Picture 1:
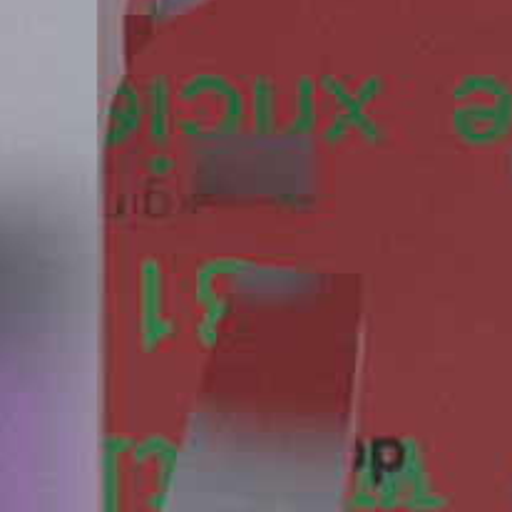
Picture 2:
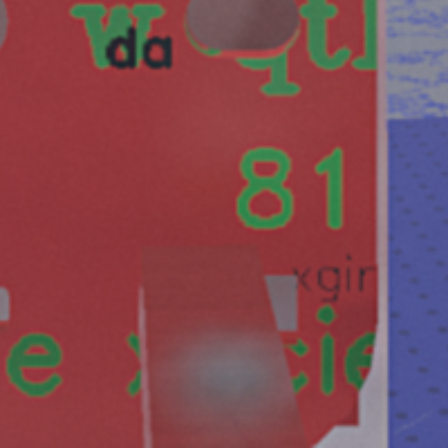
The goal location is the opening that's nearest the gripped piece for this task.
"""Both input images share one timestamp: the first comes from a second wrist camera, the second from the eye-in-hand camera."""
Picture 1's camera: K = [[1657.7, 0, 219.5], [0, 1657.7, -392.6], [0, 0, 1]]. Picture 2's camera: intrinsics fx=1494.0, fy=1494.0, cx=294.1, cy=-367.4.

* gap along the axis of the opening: 13.8 mm
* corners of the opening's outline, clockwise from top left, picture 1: (192, 130), (313, 130), (313, 206), (192, 206)
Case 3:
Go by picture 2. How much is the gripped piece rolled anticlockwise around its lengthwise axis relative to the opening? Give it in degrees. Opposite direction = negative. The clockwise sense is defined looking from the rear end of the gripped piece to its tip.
-2
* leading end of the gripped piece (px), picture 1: (299, 309)
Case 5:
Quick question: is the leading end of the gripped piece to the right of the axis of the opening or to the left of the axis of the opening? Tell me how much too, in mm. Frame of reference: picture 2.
left, 5.4 mm
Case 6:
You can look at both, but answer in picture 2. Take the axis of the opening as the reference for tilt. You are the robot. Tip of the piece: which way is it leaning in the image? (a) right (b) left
b
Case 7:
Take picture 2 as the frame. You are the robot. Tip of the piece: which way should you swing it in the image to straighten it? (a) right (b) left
a
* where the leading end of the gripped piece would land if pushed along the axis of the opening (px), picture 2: (205, 231)
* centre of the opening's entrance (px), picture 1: (252, 168)
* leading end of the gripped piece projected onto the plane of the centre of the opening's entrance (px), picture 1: (293, 255)
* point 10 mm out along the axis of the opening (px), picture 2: (239, 350)
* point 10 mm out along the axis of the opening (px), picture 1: (254, 201)
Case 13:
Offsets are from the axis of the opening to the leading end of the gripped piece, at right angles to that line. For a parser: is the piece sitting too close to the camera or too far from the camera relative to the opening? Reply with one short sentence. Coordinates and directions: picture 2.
It is too close to the camera.
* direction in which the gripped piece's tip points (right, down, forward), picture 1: [0.13, 0.01, 0.99]
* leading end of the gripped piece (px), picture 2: (197, 281)
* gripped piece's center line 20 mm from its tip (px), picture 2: (210, 367)
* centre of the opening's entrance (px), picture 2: (242, 310)
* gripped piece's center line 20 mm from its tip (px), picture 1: (280, 405)
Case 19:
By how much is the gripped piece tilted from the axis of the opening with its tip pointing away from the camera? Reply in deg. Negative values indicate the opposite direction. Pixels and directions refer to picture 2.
1
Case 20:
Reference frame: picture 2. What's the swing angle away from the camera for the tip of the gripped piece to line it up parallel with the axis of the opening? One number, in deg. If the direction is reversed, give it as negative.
-1
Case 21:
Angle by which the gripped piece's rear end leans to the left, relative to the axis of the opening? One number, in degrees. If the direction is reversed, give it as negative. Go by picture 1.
7
